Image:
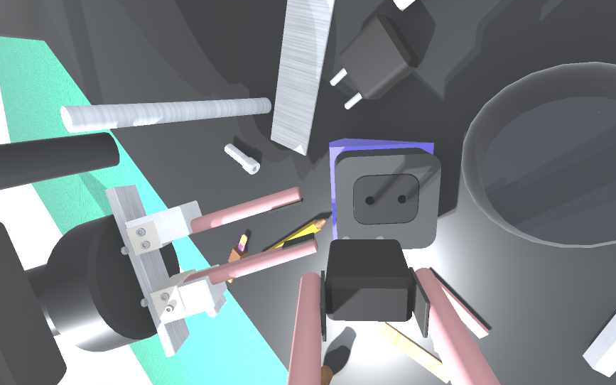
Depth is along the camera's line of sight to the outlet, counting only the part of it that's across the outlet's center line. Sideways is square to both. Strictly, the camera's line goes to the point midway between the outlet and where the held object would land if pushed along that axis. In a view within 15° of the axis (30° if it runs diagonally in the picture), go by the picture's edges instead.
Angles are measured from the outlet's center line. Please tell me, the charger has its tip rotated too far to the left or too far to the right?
Too far to the right.
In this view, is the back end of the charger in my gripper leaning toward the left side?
Yes
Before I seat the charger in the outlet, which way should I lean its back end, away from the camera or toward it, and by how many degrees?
Away from the camera, by 1.9 degrees.
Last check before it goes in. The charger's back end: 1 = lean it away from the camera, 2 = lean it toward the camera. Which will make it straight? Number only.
1
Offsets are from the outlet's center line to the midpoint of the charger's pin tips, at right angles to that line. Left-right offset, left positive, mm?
20.7 mm
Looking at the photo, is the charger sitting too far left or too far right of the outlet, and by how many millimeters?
Too far left, 20.7 mm
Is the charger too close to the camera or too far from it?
Too far
